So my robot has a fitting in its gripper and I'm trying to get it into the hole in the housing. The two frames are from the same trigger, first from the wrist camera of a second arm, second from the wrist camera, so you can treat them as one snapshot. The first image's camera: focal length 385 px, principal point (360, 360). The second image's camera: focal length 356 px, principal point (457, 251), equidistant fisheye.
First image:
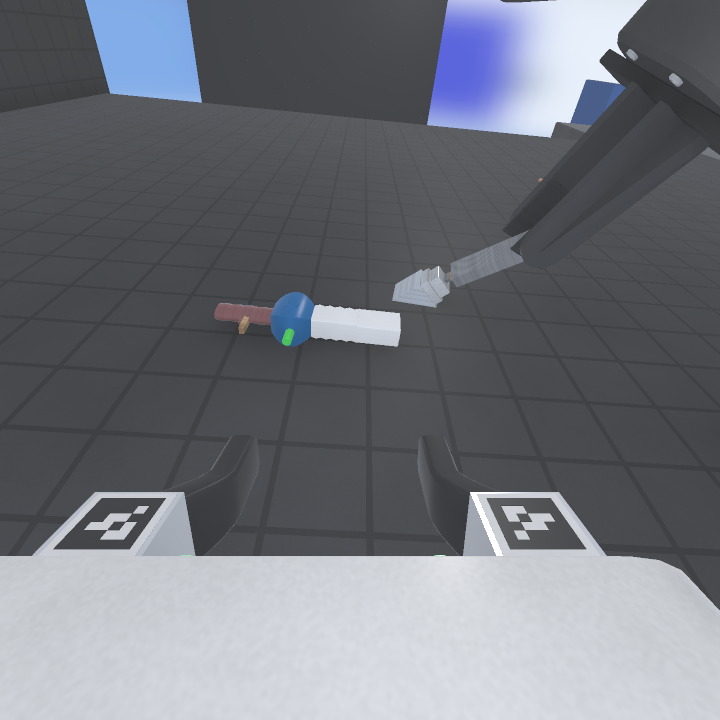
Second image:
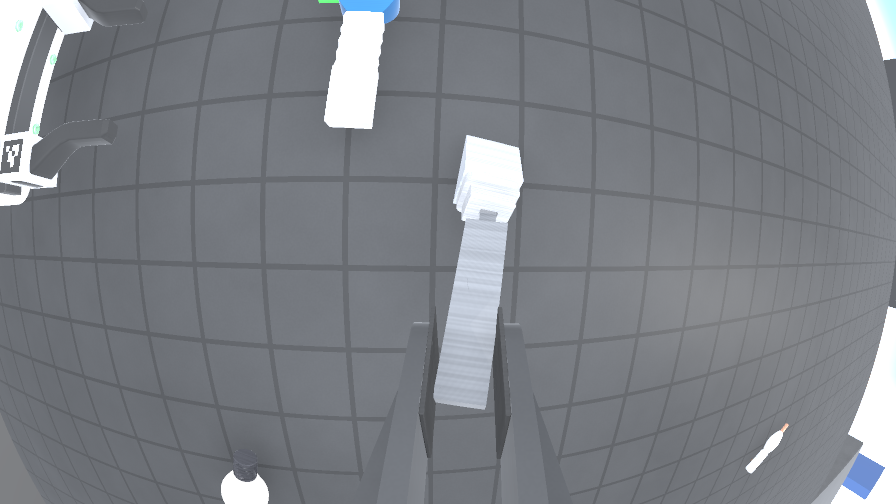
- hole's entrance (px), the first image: (444, 278)
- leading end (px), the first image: (445, 278)
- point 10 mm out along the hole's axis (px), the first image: (459, 270)
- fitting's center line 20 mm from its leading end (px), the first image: (477, 265)
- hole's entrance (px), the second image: (488, 213)
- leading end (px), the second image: (488, 215)
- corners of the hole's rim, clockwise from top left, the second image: (480, 208), (498, 212), (495, 218), (477, 214)
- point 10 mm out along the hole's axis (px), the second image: (489, 235)
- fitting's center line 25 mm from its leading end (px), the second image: (479, 277)
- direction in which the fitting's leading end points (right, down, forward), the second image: [0.16, -0.83, 0.53]
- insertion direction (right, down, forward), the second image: [0.03, -0.79, 0.61]
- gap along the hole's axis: 1 mm
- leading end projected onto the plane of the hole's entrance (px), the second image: (488, 213)
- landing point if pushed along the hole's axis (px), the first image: (444, 279)
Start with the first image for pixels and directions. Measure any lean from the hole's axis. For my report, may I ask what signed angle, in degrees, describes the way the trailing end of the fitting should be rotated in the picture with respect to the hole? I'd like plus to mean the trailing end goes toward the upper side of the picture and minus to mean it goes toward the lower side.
+8°
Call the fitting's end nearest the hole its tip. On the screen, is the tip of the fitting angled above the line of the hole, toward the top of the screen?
Yes
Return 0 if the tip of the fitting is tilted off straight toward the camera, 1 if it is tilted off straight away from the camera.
1
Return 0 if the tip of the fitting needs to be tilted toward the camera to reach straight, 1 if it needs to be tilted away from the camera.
0
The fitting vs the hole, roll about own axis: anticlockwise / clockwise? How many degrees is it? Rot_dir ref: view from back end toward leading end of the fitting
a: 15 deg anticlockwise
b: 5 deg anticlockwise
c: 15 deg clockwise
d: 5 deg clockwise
a
